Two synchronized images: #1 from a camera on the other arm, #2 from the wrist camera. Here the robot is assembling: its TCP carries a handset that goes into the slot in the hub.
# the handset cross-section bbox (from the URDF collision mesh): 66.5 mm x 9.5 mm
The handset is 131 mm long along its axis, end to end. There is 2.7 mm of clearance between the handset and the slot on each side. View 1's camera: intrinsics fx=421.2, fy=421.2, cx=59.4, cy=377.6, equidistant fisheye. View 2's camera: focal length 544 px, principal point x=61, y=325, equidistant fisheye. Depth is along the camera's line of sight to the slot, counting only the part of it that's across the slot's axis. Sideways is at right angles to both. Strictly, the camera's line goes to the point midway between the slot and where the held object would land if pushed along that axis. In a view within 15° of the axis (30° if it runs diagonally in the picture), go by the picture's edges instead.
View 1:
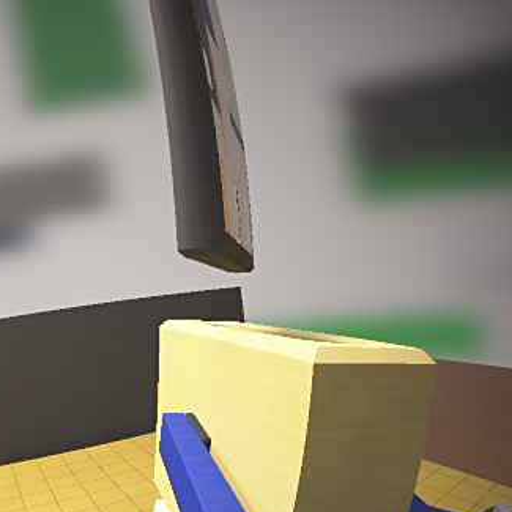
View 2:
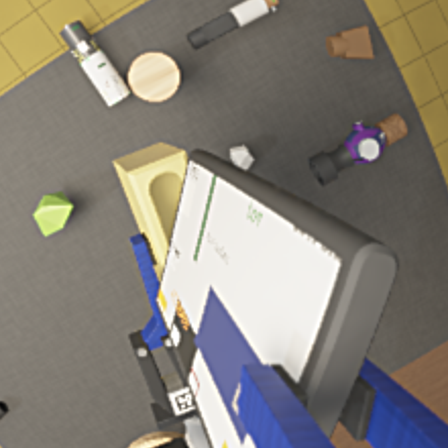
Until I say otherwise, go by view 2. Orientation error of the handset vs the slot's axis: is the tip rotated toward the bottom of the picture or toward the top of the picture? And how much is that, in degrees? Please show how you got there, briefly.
Tip at x=183, y=231
50 mm back along its center line: x=214, y=272
If it were straight, that would be at x=219, y=268
The difference has a component of 4.3 px toward the bottom of the picture
At about 3.11 px/mm, that's 4.3 / 3.11 = 1.4 mm
Its rear end leans asin(1.4 / 50) = 2° that way, so its tip points toward the top of the picture
Final answer: 2 degrees up
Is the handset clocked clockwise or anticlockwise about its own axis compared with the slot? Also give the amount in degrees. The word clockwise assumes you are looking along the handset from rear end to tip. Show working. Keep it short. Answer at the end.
Across its tip, its midline runs from x=165, y=305 to x=200, y=152
Matched to the slot, that would run from x=206, y=301 to x=155, y=156
So it's rolled about 32° clockwise
Final answer: 32 degrees clockwise
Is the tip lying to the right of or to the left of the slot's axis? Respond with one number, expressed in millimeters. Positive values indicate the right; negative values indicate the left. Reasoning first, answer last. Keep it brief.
Tip at x=183, y=231, slot at x=190, y=251
Gap along the axis ≈ 15.1 mm
Pushed straight in, it lands at x=174, y=223
Its miss has a component of 17.2 px to the left
Scale that way ≈ 2.28 px/mm
Offset = 17.2 / 2.28 = 7.5 mm
Final answer: -7.5
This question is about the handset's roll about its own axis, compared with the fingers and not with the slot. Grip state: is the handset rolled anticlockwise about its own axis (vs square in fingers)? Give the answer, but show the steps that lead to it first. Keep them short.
Across its tip, its midline runs from x=165, y=305 to x=200, y=152
Square in the fingers, that would run from x=179, y=306 to x=184, y=151
So it's rolled about 11° clockwise
Final answer: No
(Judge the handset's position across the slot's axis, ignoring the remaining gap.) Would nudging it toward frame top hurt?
Yes
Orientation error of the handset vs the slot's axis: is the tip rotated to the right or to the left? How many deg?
2 degrees right
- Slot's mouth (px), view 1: x=257, y=328
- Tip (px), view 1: x=225, y=266
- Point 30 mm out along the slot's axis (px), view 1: x=255, y=198
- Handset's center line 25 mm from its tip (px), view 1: x=219, y=173
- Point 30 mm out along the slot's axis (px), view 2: x=209, y=272
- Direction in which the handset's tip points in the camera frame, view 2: [0.01, -0.42, 0.91]
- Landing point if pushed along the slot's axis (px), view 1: x=225, y=324
